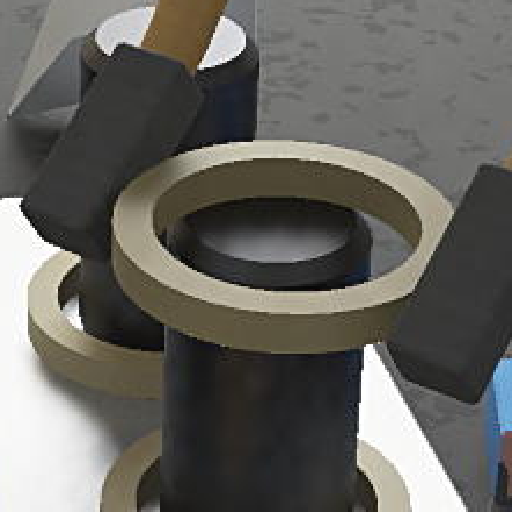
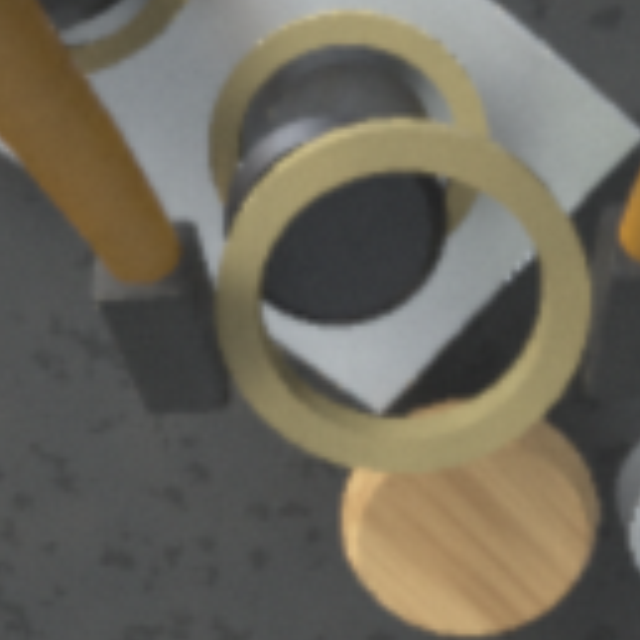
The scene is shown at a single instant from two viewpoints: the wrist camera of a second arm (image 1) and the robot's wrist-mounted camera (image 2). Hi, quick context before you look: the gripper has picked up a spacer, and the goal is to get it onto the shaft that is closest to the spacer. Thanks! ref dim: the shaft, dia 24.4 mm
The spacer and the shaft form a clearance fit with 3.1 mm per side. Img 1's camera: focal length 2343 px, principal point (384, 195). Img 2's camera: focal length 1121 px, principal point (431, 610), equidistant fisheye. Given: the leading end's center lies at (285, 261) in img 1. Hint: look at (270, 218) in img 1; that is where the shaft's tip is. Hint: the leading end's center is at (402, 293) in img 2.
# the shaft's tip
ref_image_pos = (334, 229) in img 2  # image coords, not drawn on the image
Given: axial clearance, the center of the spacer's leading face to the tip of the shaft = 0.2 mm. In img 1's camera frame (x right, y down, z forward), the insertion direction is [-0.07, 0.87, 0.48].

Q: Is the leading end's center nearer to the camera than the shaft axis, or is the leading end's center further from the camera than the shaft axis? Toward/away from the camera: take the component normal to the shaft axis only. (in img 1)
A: nearer
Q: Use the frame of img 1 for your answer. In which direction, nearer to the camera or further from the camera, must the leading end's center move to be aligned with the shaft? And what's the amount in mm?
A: 10.2 mm further
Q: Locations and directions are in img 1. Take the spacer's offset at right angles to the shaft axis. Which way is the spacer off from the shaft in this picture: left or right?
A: right
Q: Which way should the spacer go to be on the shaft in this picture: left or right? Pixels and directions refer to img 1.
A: left
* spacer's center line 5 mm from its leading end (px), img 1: (287, 223)
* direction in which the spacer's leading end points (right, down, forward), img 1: [-0.07, 0.87, 0.48]
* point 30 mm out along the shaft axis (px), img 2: (318, 331)
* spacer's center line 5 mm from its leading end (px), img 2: (402, 309)
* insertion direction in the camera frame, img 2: [-0.03, -0.59, 0.81]
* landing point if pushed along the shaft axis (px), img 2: (402, 293)
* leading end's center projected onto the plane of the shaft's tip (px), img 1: (285, 262)
